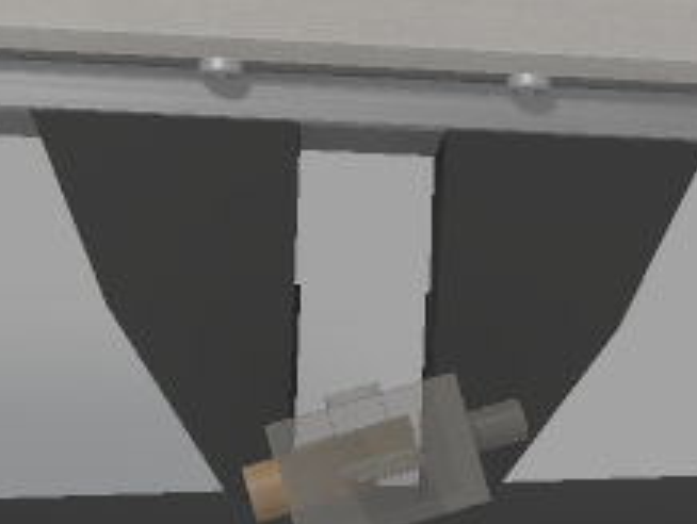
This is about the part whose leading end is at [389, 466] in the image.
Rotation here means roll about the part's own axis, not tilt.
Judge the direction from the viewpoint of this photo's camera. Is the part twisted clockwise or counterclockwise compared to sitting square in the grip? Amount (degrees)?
18 degrees counterclockwise
